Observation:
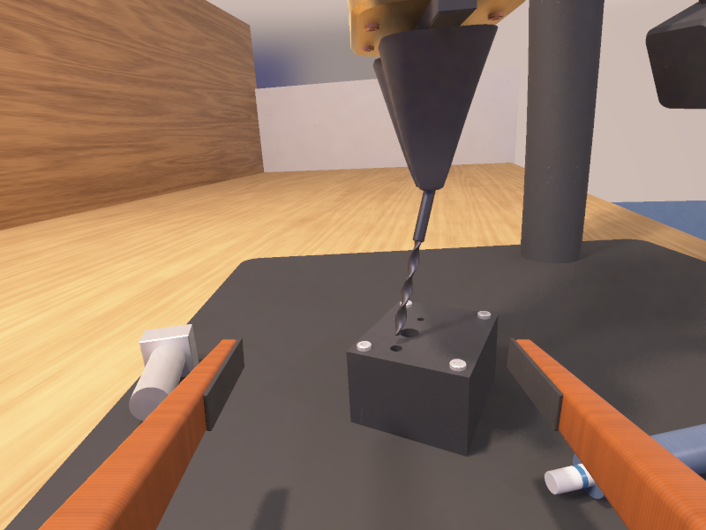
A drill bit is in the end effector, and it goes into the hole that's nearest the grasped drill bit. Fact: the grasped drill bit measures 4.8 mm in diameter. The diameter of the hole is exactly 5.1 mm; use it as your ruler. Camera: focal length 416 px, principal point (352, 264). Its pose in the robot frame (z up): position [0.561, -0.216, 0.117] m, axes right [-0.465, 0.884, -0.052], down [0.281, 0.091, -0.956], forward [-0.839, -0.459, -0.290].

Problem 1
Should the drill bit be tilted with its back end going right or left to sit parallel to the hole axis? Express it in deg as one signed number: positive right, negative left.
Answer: -14
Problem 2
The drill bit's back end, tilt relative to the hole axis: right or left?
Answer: right
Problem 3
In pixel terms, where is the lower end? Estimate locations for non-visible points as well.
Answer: (396, 334)
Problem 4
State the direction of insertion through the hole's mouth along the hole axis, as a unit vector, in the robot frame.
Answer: [0.00, 0.00, -1.00]
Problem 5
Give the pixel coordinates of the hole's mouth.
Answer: (396, 348)
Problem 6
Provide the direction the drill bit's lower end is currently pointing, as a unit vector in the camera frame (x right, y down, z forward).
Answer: [-0.21, 0.97, 0.10]
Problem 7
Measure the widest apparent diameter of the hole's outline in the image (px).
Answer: 13
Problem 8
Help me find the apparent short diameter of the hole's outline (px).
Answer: 6
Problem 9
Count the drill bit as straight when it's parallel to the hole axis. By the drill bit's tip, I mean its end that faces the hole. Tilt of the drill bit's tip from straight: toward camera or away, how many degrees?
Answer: Toward, 13°
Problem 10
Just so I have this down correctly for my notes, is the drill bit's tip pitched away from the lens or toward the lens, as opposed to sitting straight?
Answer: Toward
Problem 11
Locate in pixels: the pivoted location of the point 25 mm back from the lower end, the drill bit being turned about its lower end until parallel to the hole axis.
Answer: (395, 277)
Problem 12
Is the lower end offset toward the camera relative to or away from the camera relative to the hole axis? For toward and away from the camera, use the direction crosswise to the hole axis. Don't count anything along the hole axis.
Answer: away
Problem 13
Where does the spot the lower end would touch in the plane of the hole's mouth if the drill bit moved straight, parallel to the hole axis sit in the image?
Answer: (397, 342)
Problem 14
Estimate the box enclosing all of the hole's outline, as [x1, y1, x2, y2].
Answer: [390, 345, 402, 351]
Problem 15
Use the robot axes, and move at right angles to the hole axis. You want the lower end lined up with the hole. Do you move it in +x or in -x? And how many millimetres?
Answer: 5 mm +x
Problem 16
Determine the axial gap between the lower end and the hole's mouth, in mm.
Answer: 4
